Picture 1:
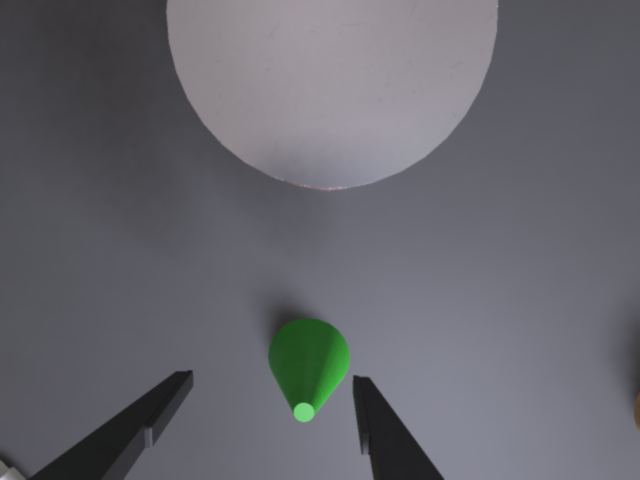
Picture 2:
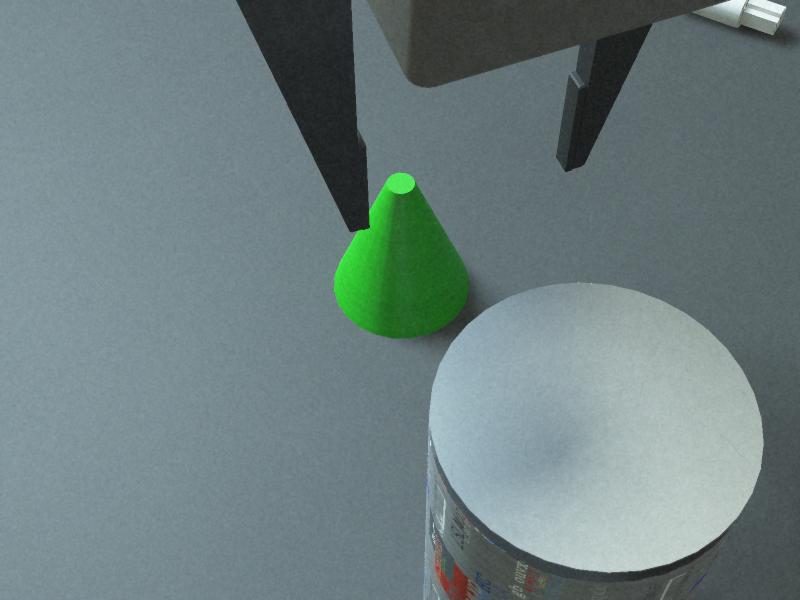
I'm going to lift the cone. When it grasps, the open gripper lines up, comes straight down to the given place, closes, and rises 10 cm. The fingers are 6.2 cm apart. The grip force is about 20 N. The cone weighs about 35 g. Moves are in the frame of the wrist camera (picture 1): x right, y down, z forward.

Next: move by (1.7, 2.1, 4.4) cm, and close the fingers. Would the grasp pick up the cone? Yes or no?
Yes

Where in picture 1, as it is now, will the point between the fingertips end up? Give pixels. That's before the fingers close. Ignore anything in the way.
(316, 387)

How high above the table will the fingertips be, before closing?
2.8 cm

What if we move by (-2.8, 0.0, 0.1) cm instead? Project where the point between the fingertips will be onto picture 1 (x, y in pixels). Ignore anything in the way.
(202, 379)

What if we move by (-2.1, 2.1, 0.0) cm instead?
(219, 434)
